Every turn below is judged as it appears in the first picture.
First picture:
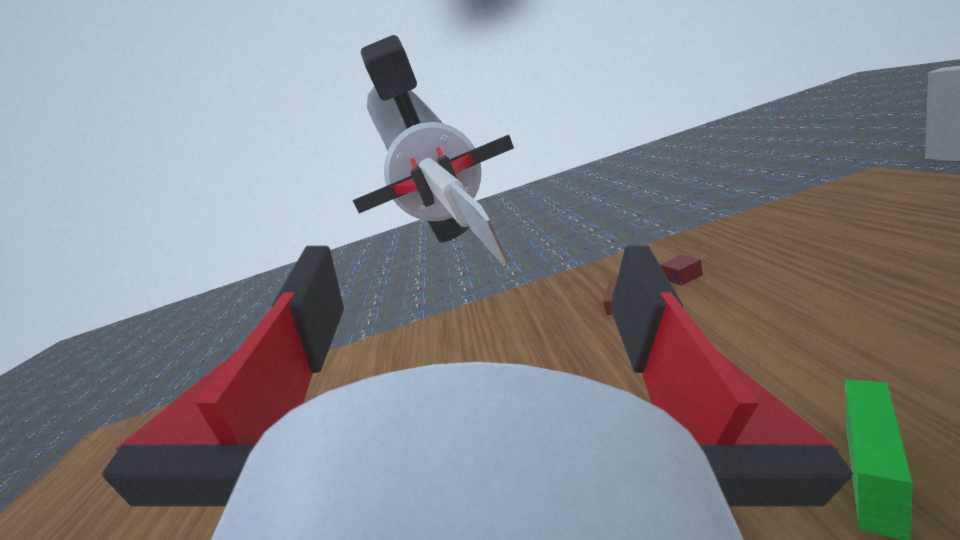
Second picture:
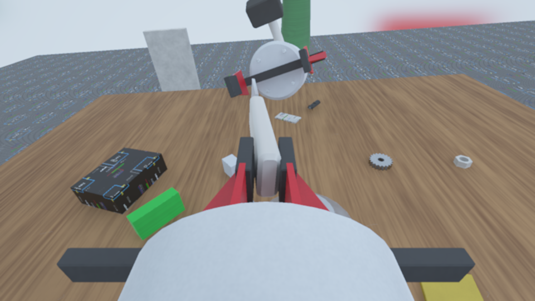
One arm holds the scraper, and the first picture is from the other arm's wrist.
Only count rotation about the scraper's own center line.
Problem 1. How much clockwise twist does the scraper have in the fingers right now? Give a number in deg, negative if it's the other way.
-3.6
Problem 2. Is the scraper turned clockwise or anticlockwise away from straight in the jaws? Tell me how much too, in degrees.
3.6 deg anticlockwise
